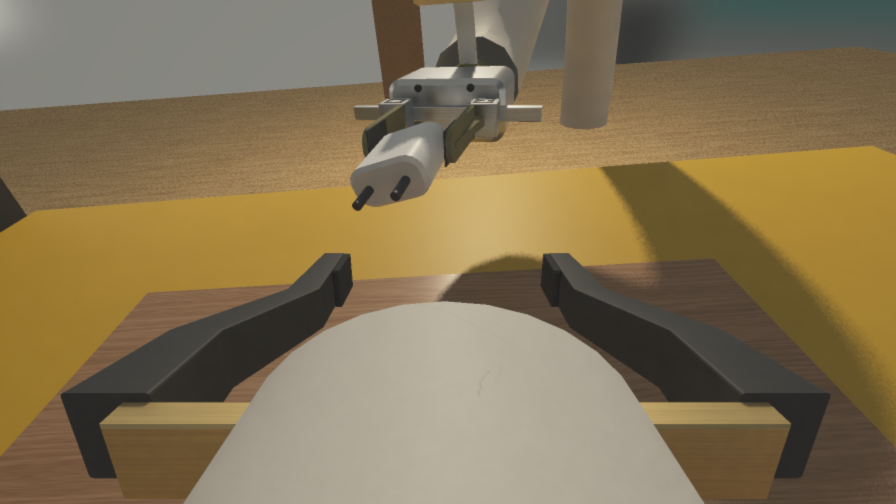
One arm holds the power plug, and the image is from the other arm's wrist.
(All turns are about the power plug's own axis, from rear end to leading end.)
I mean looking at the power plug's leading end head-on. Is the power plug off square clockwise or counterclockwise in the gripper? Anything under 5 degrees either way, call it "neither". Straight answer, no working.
counterclockwise
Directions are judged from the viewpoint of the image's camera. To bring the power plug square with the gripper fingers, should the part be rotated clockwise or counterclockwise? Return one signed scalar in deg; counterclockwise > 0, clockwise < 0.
-18
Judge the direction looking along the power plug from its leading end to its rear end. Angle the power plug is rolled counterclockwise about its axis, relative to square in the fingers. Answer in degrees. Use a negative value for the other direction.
18
